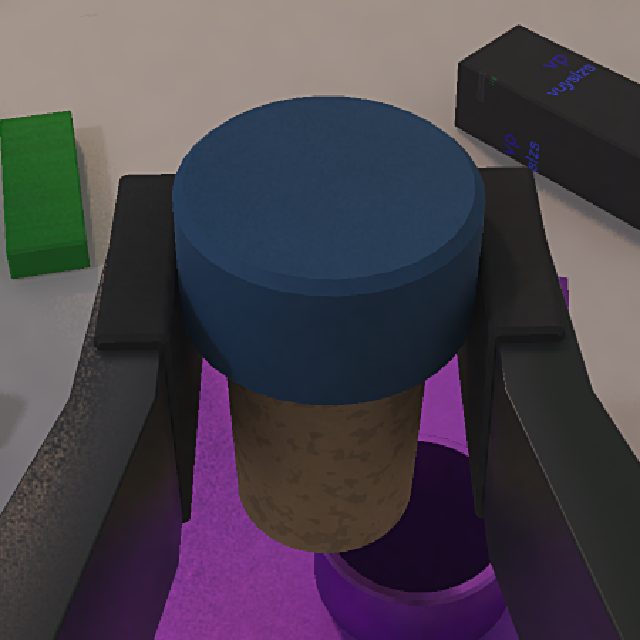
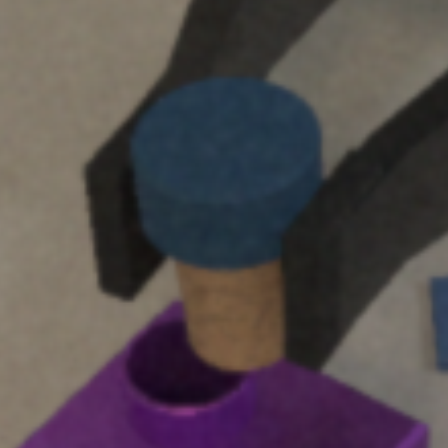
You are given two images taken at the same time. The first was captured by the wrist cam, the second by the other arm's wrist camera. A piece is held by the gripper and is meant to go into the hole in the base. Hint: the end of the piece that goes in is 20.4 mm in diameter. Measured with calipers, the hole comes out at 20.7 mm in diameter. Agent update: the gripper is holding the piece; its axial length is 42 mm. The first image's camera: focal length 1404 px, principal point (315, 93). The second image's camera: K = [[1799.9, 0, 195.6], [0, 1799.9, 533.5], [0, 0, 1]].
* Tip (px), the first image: (324, 480)
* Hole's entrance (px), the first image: (415, 512)
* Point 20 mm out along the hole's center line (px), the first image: (421, 394)
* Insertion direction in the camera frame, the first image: [0.01, 0.80, 0.60]
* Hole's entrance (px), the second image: (186, 361)
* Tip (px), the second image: (244, 328)
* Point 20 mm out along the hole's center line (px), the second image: (178, 276)
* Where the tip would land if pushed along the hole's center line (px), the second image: (247, 369)
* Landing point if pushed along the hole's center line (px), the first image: (325, 536)

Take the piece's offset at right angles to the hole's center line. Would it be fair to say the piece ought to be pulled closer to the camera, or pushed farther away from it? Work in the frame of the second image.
pushed

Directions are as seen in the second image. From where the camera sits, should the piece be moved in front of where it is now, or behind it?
behind

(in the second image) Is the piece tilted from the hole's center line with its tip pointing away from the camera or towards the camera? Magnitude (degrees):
Away, 1°

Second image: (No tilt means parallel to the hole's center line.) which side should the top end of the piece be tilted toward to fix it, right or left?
right

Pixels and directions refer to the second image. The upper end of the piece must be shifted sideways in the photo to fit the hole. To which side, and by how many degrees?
Right, 2°

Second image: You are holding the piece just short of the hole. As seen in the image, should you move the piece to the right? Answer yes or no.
No
